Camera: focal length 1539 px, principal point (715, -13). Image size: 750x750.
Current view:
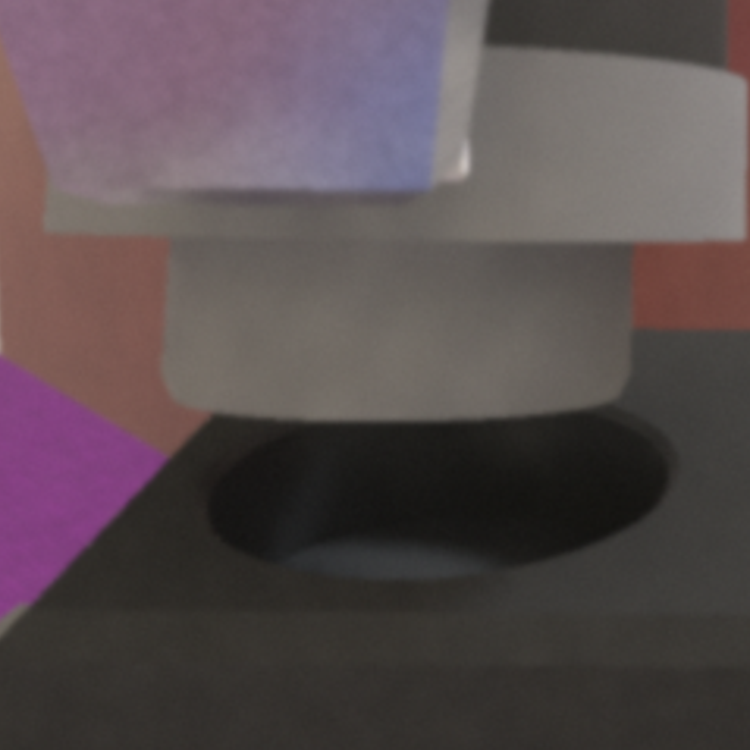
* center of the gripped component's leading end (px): (402, 392)
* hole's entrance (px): (443, 468)
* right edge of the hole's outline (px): (665, 451)
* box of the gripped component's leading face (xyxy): [173, 370, 618, 421]
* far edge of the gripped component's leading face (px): (401, 370)
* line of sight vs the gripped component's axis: 83.7°
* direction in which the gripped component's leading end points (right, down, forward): [-0.01, 0.99, -0.15]
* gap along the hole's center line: 6.3 mm
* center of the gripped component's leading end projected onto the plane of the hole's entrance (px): (403, 492)
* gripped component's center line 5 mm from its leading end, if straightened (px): (400, 311)
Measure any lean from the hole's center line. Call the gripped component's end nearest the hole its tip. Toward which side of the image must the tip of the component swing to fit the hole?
Right
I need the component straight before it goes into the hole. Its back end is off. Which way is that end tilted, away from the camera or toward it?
Away from the camera.
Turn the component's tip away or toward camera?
away
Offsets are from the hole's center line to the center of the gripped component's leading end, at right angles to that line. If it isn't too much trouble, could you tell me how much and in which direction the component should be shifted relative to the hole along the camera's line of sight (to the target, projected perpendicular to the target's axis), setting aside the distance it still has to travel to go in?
3.3 mm away from the camera
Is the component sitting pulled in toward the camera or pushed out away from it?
Pulled in toward the camera, 3.3 mm.
